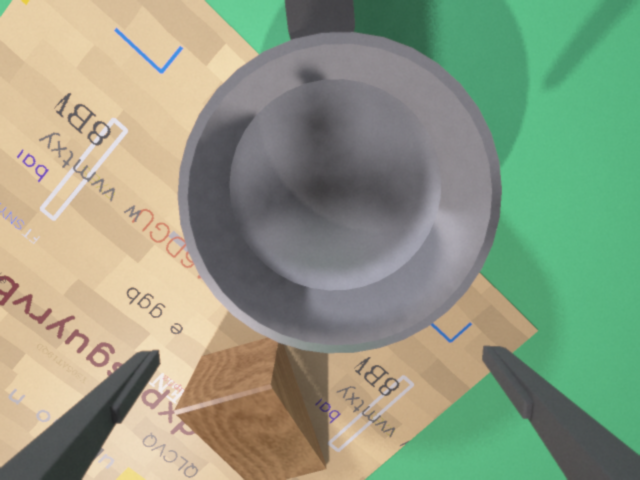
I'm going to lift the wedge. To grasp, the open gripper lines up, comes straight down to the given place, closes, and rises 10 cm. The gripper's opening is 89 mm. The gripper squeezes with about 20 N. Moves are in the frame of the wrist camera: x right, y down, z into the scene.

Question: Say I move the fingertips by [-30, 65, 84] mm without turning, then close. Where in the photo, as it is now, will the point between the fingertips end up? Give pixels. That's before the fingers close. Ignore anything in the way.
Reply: [255, 447]

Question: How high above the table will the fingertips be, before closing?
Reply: 21 mm

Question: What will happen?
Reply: It slips out of the fingers as they lift.

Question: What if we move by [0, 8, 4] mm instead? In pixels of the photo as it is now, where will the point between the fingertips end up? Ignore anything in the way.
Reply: [321, 377]
